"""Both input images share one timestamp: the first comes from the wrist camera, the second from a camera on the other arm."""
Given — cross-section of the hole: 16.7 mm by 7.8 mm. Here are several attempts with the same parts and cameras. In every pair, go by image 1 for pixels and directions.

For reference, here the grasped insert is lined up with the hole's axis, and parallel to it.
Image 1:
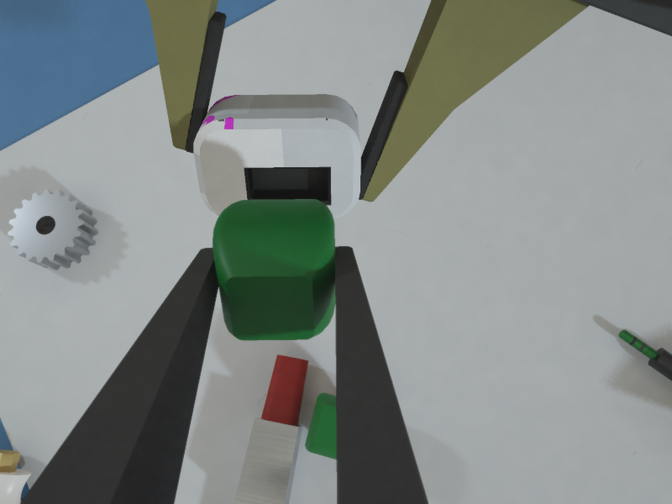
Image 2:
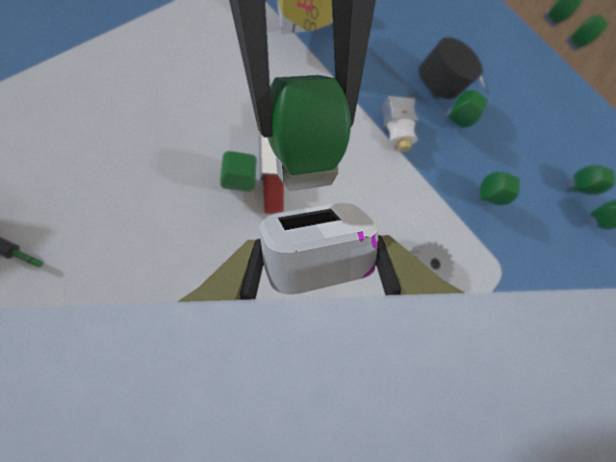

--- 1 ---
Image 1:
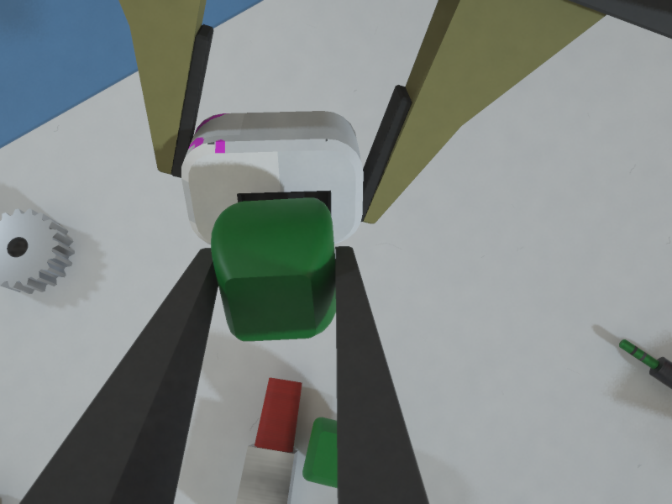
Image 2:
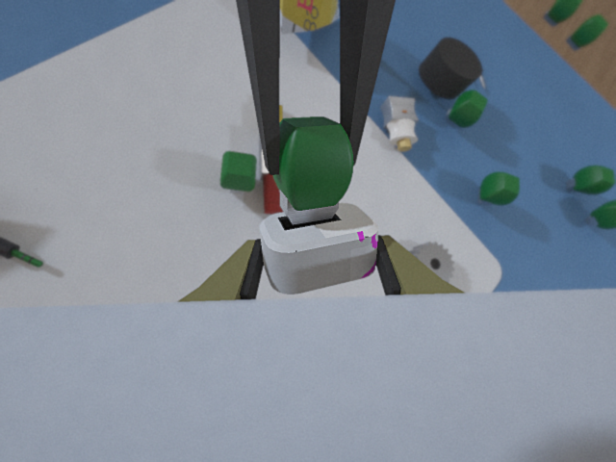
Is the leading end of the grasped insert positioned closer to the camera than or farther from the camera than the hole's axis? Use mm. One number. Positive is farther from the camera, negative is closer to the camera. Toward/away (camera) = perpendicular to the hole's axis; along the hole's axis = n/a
0
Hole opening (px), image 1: [285, 212]
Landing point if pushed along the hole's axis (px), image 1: [285, 212]
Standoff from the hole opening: 0 mm

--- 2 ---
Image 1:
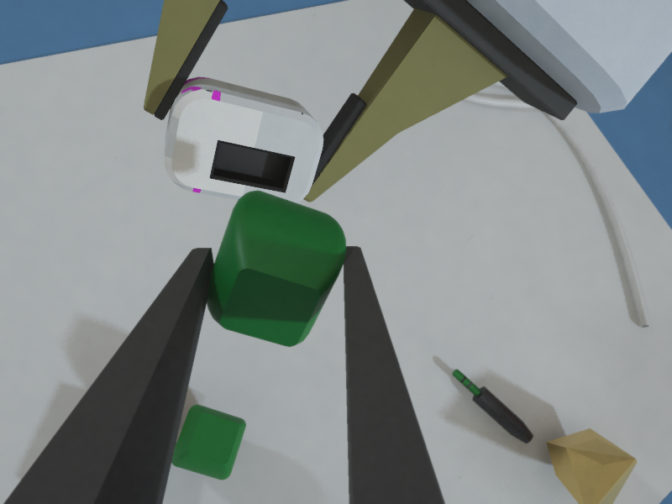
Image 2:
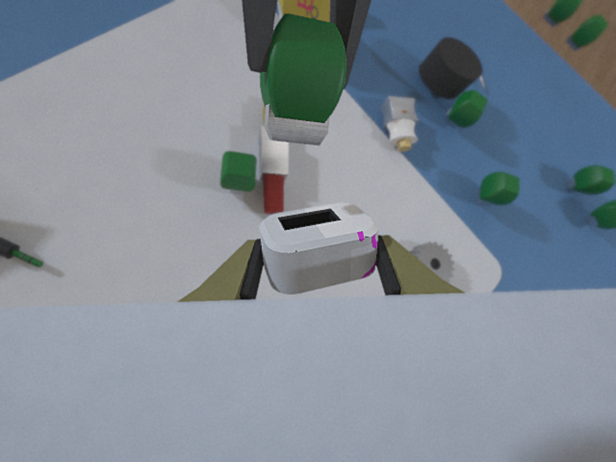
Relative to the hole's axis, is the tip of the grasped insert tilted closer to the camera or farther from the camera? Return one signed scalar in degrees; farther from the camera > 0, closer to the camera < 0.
-2
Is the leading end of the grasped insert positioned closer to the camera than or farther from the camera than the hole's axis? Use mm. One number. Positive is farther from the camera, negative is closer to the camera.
2
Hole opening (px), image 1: [252, 167]
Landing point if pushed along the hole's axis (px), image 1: [265, 173]
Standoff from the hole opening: 24 mm

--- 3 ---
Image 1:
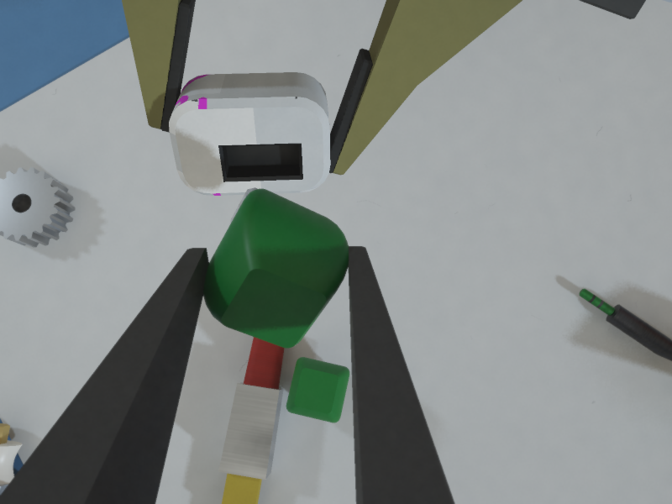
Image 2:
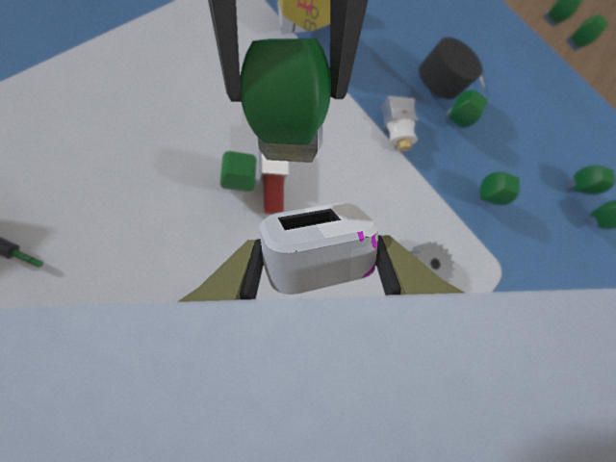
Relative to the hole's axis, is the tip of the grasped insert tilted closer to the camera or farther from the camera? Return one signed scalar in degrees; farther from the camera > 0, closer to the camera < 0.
2
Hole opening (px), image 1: [261, 162]
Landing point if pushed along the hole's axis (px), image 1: [281, 163]
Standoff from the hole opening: 20 mm

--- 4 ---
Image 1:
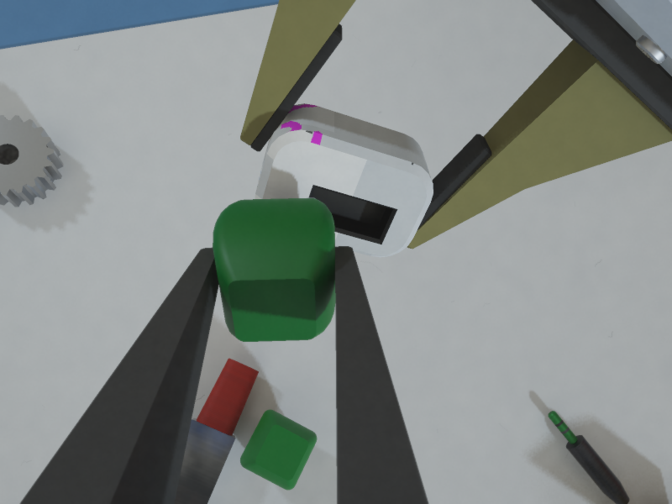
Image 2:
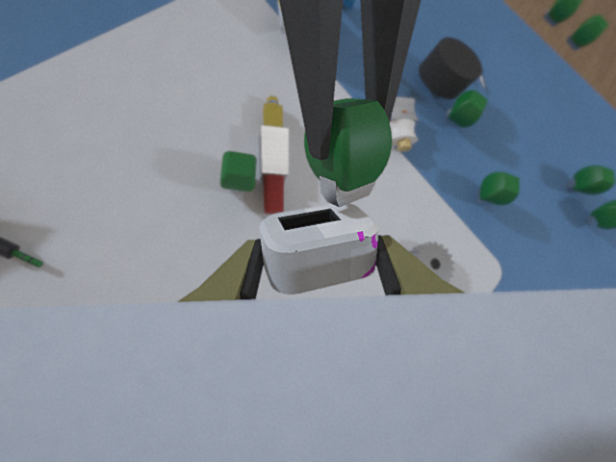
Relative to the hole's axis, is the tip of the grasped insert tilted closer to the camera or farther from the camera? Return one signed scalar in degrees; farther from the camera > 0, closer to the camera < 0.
-2
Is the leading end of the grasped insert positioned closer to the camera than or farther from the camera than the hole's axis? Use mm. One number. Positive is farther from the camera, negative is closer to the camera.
-3
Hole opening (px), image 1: [348, 215]
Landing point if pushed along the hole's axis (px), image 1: [283, 200]
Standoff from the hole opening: 4 mm
